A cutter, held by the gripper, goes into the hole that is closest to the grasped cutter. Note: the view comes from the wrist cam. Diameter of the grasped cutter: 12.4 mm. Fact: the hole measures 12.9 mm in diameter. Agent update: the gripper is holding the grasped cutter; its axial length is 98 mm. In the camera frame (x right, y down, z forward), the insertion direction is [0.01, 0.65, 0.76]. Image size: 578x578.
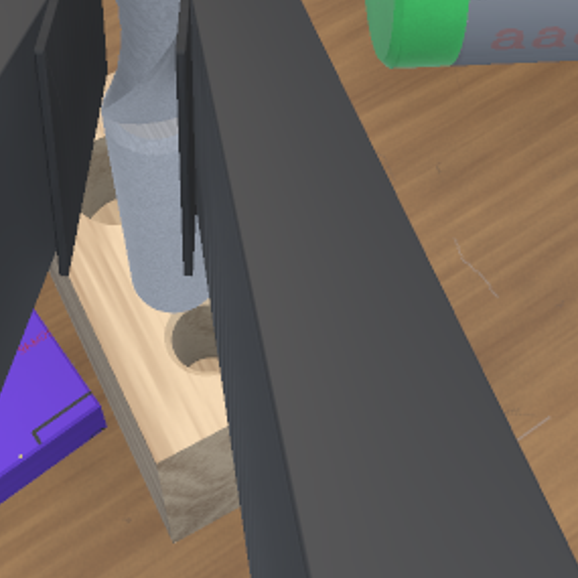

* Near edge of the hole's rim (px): x=210, y=369
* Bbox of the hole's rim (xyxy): [171, 302, 242, 369]
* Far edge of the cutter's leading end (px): x=172, y=243
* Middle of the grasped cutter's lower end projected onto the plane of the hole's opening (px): x=191, y=399
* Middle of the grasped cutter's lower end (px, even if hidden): x=175, y=275
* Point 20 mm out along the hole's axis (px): x=202, y=282
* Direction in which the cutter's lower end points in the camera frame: [0.00, 0.61, 0.79]
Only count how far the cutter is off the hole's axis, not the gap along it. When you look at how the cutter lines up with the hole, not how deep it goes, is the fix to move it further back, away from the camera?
Yes
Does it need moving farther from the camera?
Yes.
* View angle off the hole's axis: 25 deg
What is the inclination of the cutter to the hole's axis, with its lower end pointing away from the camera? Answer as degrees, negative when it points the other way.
+3
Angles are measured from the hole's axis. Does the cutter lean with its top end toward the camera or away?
toward
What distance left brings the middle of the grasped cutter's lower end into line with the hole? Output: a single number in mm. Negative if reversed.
-3.9
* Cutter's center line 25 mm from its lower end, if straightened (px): x=163, y=179
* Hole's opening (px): x=206, y=335
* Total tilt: 3 deg
